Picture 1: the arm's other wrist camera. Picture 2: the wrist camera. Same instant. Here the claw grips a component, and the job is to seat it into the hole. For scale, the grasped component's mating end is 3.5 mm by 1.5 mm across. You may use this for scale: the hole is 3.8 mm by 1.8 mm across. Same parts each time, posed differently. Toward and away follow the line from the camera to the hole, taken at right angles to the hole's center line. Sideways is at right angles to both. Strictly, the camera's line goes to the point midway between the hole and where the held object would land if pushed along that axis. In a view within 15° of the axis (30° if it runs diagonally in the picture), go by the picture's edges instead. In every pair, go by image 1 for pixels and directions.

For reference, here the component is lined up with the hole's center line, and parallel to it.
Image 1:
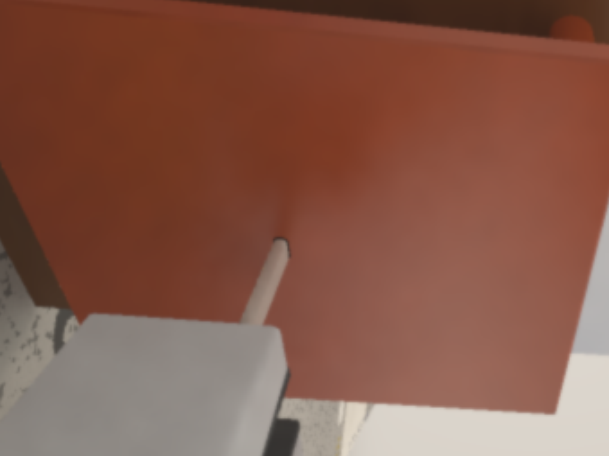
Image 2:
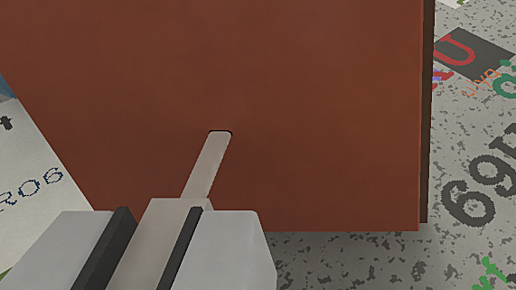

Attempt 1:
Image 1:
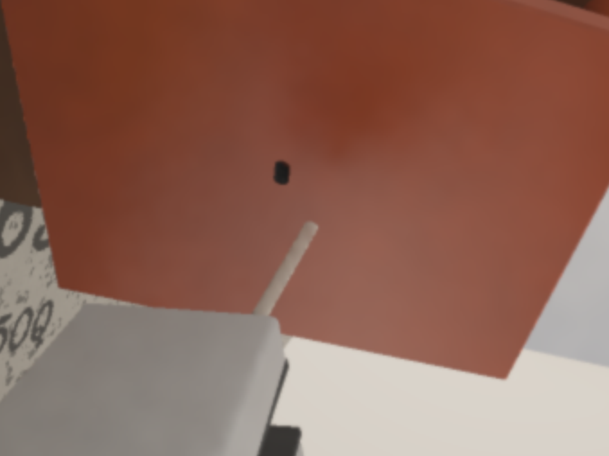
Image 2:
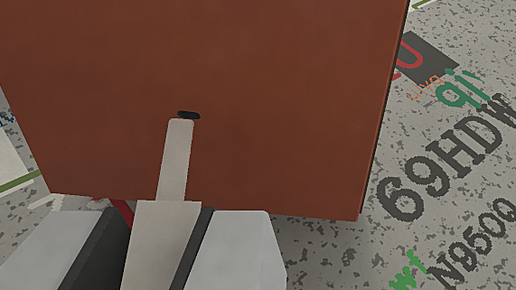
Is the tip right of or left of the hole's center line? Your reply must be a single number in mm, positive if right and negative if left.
+5
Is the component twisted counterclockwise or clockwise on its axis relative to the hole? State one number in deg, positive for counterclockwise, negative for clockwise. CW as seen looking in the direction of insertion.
-13
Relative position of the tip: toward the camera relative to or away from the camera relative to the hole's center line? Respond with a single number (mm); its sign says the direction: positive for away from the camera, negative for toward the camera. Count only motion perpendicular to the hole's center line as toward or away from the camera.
0
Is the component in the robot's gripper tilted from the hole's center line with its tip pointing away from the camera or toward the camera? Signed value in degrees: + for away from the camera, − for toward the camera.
-13
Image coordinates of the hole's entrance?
(281,173)
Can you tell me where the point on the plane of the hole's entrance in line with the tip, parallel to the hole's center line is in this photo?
(324,192)

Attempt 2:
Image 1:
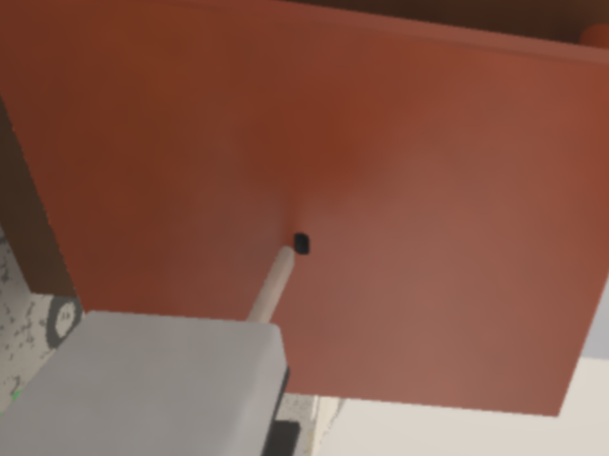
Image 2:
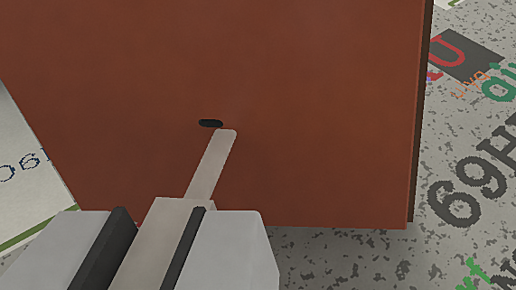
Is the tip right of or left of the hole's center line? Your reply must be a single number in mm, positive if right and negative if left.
-1
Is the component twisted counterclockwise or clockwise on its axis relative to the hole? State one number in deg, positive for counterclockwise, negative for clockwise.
0
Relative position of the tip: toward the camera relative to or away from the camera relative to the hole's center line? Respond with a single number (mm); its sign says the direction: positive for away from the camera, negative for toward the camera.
+3
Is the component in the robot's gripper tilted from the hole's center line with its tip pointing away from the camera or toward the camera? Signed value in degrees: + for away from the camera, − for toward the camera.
+1
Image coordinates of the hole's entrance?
(301,244)
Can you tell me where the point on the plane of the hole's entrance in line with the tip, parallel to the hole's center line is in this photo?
(288,255)

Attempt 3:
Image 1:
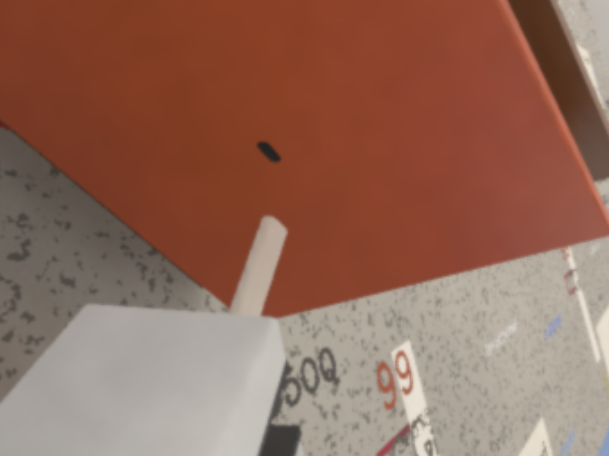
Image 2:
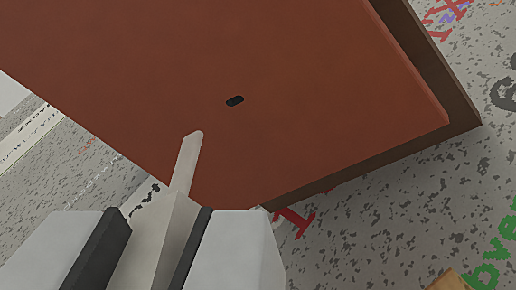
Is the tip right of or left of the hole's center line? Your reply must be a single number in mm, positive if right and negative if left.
+4
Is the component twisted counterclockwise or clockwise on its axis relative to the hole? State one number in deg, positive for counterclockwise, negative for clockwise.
-2
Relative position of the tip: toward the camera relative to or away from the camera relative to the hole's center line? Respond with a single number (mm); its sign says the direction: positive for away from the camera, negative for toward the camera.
-4
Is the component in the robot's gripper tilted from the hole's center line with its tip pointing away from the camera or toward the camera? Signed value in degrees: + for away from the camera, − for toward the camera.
-5
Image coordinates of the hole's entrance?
(269,152)
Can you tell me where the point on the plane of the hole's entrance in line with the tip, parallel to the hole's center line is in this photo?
(307,142)

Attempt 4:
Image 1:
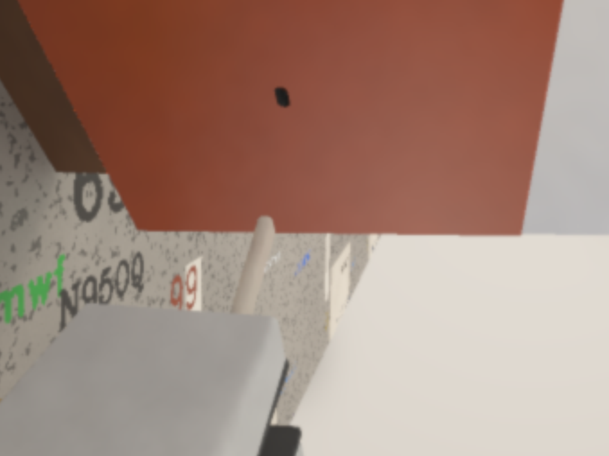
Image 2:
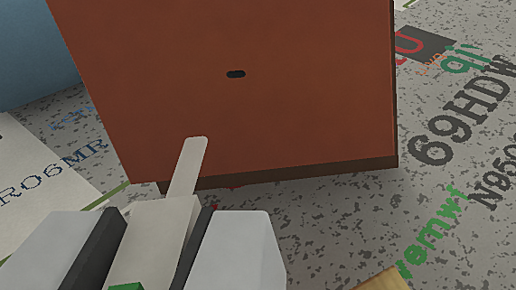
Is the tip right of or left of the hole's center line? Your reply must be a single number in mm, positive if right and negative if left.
+2
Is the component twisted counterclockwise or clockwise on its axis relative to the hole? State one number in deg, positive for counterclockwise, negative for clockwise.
0
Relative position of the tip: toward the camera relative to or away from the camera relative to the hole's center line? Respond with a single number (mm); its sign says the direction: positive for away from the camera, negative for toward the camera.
-3
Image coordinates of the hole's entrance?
(282,97)
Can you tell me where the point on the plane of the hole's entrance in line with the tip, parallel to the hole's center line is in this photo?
(302,87)
